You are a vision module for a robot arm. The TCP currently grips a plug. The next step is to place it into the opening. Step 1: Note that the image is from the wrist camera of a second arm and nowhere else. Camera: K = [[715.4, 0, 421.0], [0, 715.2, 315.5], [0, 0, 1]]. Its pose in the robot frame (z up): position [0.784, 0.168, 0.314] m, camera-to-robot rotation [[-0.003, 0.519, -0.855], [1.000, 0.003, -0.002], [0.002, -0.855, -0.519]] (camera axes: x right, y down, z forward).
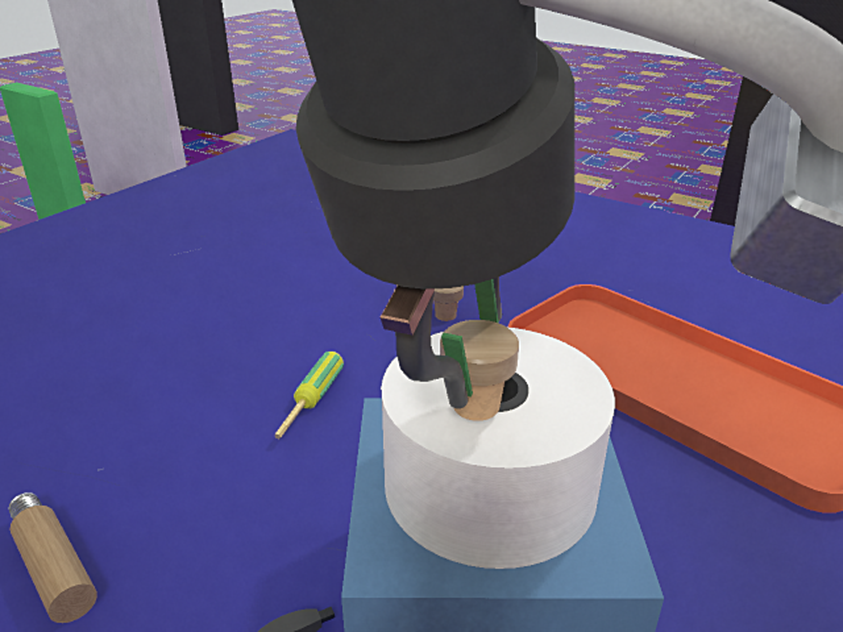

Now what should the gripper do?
Shift the plug 5.7 mm to the right and 15.1 mm further from the camera. Then guide it straight in.
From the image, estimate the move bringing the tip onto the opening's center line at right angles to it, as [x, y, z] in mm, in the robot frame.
[-14.4, 7.3, 0.0]
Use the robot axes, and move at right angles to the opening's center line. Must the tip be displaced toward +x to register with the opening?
no
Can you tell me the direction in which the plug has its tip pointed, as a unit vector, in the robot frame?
[0.00, 0.00, -1.00]
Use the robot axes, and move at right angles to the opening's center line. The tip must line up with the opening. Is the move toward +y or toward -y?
+y
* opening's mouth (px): (492,386)
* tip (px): (476,406)
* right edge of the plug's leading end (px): (499,407)
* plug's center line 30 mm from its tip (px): (479,340)
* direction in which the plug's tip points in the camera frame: [0.00, 0.86, 0.52]
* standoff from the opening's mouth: 1.7 mm
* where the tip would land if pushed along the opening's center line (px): (476,409)
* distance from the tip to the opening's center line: 16.1 mm
